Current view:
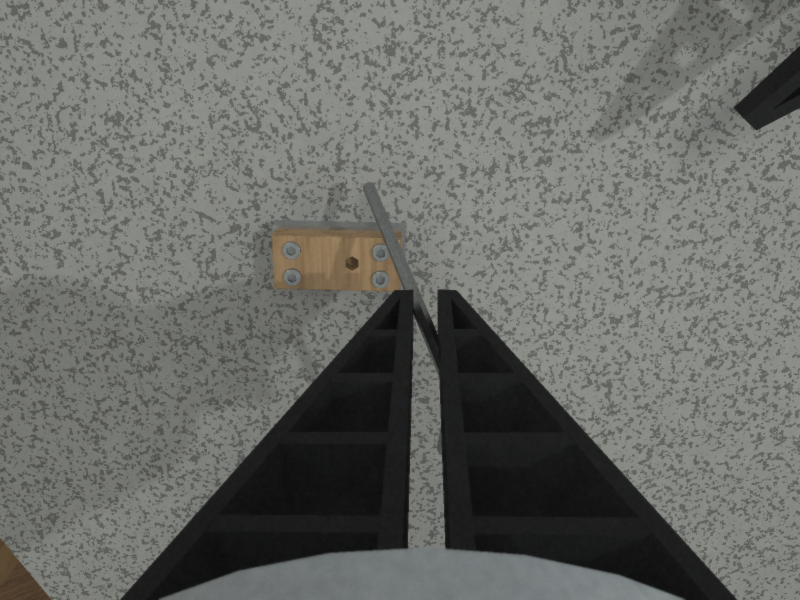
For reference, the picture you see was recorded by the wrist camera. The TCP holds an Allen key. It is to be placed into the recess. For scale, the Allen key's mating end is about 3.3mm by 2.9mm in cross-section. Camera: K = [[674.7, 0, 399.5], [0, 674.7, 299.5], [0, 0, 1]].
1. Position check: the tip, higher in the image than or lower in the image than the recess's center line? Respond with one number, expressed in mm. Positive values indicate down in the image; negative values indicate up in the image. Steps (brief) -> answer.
Tip at (368, 186), recess at (352, 263)
Gap along the axis ≈ 2.1 mm
Pushed straight in, it lands at (368, 184)
Its miss has a component of 79.1 px up in the image
Scale that way ≈ 3.61 px/mm
Offset = 79.1 / 3.61 = 21.9 mm
Answer: -21.9
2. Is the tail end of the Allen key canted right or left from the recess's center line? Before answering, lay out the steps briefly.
Tip at (368, 186)
50 mm back along its center line: (429, 333)
If it were straight, that would be at (353, 236)
The difference has a component of 73.9 px right
At about 4.89 px/mm, that's 73.9 / 4.89 = 15.1 mm
Its tail end leans asin(15.1 / 50) = 18° that way, so its tip points left
Answer: Right
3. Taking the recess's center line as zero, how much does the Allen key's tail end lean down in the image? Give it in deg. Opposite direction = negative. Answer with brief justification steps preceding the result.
Tip at (368, 186)
50 mm back along its center line: (429, 333)
If it were straight, that would be at (353, 236)
The difference has a component of 110.5 px down in the image
At about 4.61 px/mm, that's 110.5 / 4.61 = 24.0 mm
Its tail end leans asin(24.0 / 50) = 29° that way, so its tip points up in the image
Answer: +29
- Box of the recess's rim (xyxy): [345, 256, 358, 270]
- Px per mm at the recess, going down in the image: 3.5
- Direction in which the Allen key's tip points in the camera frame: [-0.29, -0.74, 0.61]
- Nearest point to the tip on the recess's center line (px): (351, 265)
